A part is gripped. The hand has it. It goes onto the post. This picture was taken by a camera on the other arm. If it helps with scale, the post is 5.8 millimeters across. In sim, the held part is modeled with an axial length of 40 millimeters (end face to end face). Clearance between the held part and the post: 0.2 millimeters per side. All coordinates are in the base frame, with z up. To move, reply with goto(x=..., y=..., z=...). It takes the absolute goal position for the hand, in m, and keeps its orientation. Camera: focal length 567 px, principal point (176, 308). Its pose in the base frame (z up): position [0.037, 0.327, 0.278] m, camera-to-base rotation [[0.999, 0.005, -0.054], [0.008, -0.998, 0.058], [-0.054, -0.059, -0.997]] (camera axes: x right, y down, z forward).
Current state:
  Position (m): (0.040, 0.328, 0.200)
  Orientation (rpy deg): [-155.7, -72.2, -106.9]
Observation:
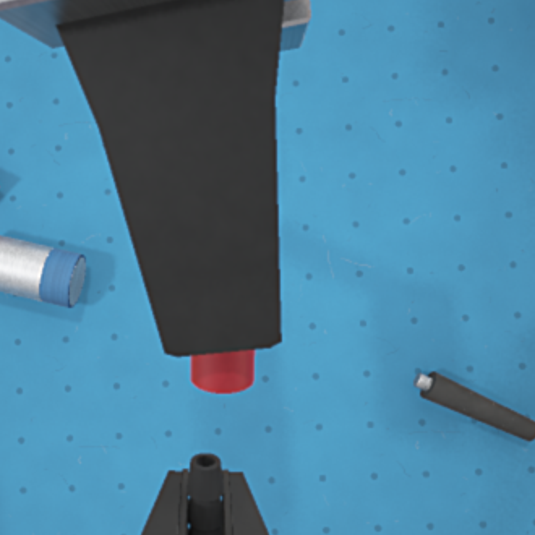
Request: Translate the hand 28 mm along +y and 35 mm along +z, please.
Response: goto(x=0.040, y=0.356, z=0.235)
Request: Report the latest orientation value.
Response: [-155.7, -72.2, -106.9]
